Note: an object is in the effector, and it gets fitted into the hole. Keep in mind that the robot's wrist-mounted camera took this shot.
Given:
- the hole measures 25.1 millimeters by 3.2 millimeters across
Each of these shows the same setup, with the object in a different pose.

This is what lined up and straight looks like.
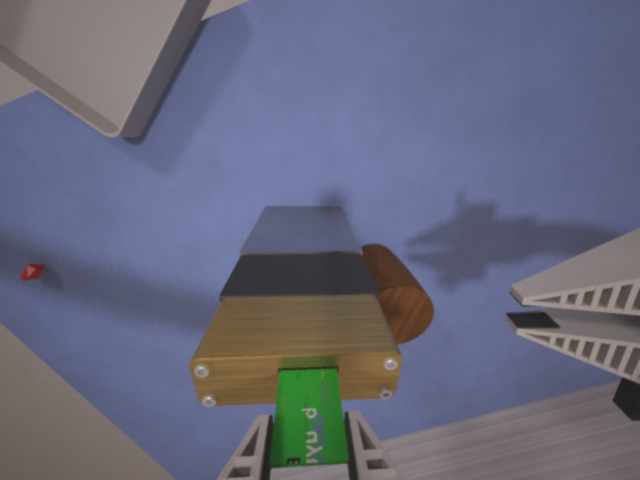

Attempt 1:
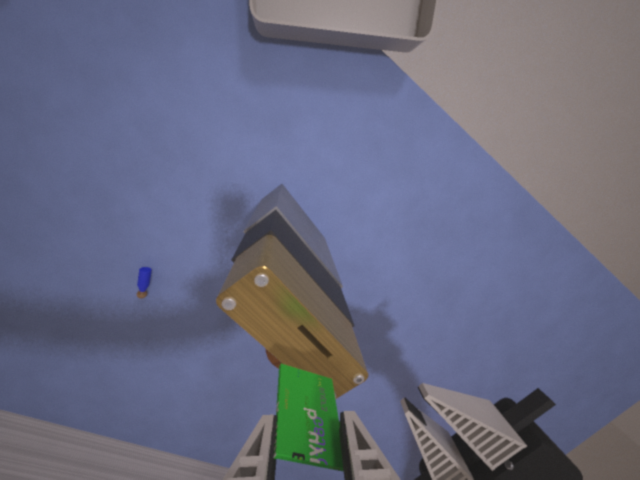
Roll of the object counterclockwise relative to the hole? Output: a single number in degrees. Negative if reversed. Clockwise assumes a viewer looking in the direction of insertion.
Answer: 26
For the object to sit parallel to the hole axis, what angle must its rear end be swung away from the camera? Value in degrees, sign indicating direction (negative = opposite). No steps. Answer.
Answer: 0
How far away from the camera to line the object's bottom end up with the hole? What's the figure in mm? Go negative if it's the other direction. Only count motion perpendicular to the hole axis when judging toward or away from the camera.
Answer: 1
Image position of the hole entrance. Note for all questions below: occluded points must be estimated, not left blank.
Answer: (315, 342)
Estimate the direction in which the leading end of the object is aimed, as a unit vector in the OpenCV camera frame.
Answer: [-0.10, -0.35, 0.93]
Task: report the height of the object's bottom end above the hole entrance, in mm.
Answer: 17 mm

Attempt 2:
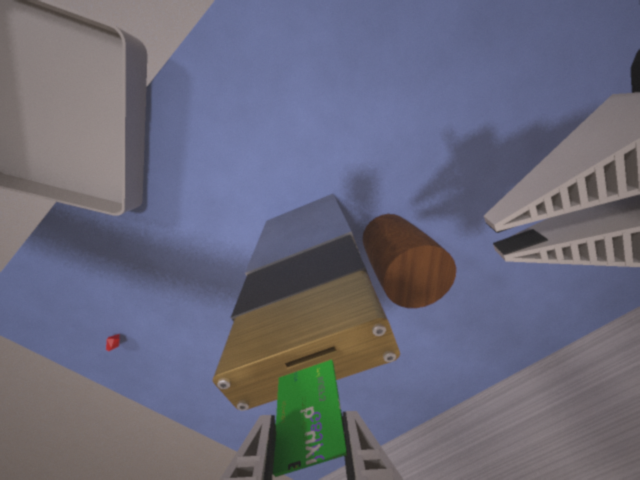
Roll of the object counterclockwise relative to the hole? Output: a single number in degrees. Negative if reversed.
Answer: -1
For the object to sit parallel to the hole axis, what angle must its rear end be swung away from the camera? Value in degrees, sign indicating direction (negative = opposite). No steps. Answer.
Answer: -2
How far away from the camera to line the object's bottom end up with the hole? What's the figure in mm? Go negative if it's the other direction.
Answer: 5
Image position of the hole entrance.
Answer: (310, 357)
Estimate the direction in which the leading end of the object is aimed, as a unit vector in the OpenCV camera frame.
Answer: [-0.09, -0.43, 0.90]
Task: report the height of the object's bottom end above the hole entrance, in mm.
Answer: 10 mm

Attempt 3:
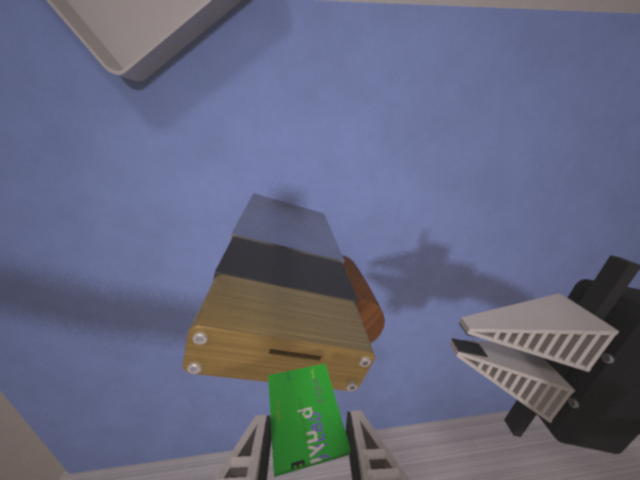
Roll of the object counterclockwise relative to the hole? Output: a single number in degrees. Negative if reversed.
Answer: 18
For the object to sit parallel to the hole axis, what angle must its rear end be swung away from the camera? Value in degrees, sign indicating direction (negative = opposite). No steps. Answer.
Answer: -2
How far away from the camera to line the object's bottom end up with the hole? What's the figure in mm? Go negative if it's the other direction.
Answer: 6
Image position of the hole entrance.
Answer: (296, 355)
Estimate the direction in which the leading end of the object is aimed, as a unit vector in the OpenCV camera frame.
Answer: [-0.24, -0.43, 0.87]
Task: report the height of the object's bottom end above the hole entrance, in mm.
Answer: 12 mm

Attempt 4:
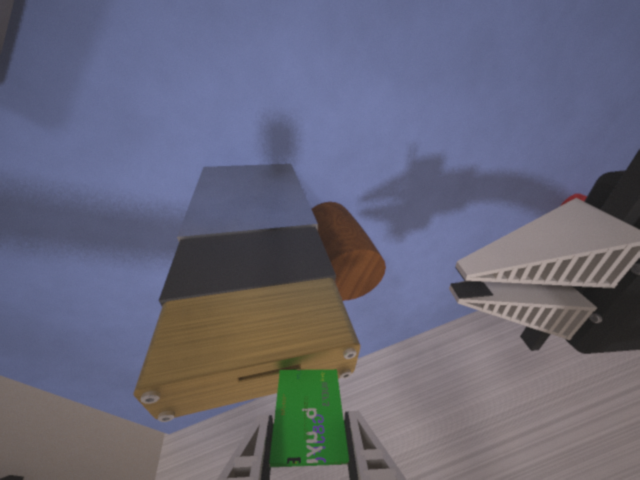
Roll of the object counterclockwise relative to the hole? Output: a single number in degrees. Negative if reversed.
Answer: -2
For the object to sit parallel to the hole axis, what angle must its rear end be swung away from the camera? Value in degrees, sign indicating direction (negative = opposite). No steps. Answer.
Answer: 14
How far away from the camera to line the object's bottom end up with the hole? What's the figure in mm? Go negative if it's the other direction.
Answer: -1
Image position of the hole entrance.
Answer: (269, 373)
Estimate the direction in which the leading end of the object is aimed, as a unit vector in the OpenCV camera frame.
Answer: [-0.05, -0.39, 0.92]
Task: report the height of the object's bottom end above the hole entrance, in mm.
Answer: 3 mm

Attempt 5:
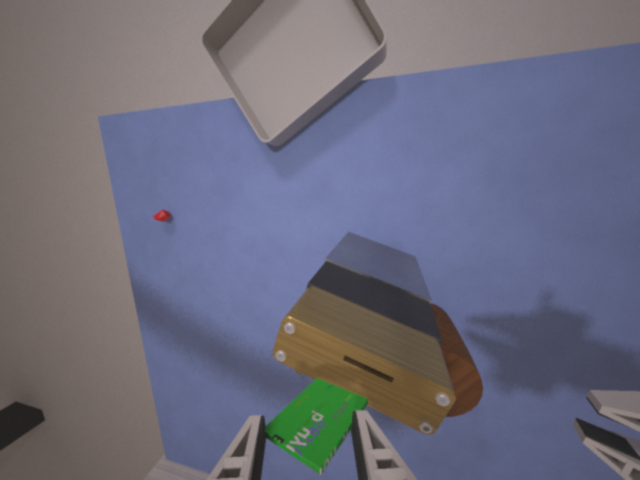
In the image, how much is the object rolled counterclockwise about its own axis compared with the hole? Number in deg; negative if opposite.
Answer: 24
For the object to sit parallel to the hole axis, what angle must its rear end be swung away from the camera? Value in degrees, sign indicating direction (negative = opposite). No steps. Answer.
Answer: 3
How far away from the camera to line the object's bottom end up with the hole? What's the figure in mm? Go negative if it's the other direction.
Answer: 4
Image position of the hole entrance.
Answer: (367, 369)
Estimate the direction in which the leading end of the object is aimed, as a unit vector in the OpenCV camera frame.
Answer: [0.57, -0.09, 0.81]
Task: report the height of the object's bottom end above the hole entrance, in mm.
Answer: 21 mm

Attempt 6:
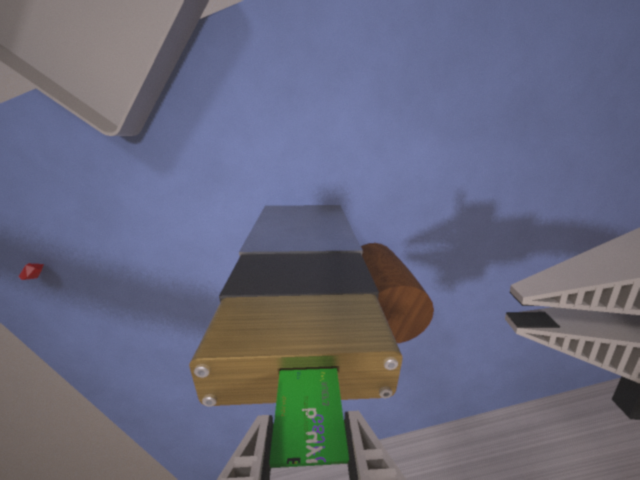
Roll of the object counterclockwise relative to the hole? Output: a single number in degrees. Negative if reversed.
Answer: 0
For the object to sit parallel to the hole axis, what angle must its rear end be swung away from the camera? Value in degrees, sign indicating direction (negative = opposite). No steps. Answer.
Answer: 0
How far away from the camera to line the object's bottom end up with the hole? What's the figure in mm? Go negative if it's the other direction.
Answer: 0
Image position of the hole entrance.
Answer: (308, 370)
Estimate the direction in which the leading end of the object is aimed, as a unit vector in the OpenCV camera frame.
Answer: [-0.05, -0.39, 0.92]
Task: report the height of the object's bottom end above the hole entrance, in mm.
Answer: 0 mm
